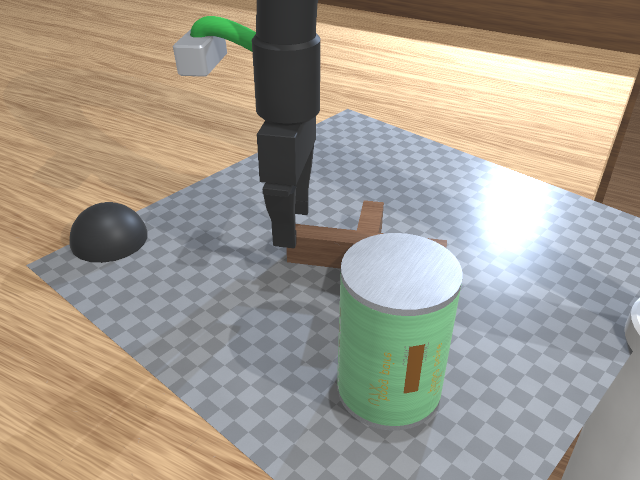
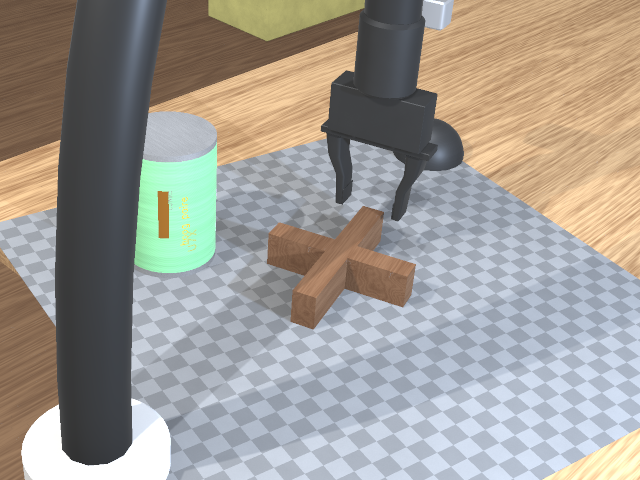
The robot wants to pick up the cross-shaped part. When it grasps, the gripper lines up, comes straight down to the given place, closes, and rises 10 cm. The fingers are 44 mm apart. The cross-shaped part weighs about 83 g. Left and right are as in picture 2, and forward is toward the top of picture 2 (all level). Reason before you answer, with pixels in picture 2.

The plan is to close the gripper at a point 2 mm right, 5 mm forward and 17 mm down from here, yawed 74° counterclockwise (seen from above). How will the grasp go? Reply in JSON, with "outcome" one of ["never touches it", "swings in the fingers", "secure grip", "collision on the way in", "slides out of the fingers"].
Open fingertips: [355, 230] and [386, 211]
Their height above the table: 16 mm
Way in: a finger hits the cross-shaped part at [365, 221].
Answer: {"outcome": "collision on the way in"}
